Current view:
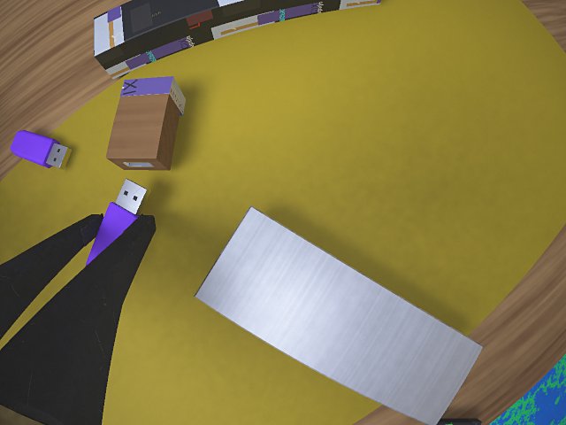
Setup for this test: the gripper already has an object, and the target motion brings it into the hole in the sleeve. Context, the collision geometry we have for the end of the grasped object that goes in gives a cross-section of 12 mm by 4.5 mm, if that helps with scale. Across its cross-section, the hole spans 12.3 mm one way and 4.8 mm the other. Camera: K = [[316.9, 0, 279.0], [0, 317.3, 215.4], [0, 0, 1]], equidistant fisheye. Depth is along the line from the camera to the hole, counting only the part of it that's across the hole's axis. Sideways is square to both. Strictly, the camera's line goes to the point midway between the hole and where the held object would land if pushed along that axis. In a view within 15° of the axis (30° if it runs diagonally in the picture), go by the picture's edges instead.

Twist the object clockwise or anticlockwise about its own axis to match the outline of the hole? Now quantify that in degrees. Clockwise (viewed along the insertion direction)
0°
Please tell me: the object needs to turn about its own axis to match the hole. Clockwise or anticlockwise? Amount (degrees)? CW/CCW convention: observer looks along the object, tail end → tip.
0°
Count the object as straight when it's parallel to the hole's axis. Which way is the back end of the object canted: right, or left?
It's canted left.
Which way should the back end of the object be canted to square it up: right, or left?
It should be canted right.
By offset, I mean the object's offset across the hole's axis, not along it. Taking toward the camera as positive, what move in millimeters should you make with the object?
-3.6 mm
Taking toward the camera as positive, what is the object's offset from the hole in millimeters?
3.6 mm
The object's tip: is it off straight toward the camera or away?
Toward, by 16°.
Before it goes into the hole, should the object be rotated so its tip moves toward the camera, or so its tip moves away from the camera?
It should be rotated so its tip moves away from the camera.
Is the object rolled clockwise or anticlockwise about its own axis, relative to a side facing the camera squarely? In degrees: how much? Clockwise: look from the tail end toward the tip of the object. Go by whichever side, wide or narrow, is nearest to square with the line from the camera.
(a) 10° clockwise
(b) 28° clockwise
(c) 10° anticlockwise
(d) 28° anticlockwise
d
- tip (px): (138, 184)
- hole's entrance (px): (138, 164)
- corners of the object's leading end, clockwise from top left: (125, 177), (130, 179), (151, 190), (147, 189)
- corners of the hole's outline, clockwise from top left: (124, 162), (148, 163), (152, 166), (128, 166)
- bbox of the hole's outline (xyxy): [124, 162, 152, 166]
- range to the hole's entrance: 14.6 cm
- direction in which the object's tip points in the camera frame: [0.43, -0.90, 0.05]
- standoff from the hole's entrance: 9.7 mm
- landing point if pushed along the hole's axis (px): (141, 162)
